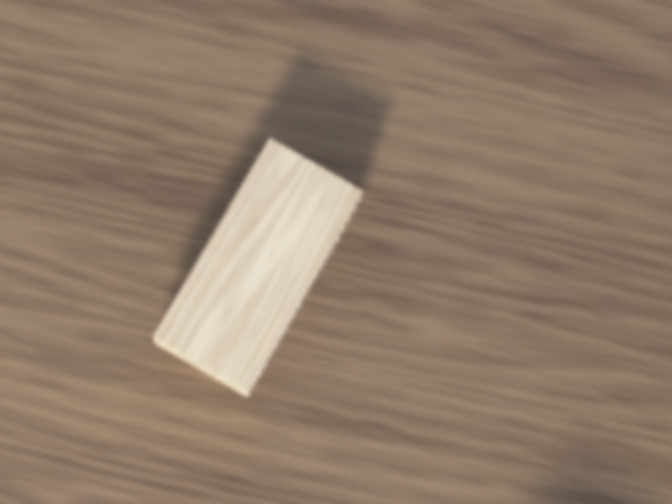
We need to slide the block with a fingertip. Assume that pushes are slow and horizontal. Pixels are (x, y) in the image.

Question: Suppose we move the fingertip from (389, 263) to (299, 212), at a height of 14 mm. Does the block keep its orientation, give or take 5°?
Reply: No.
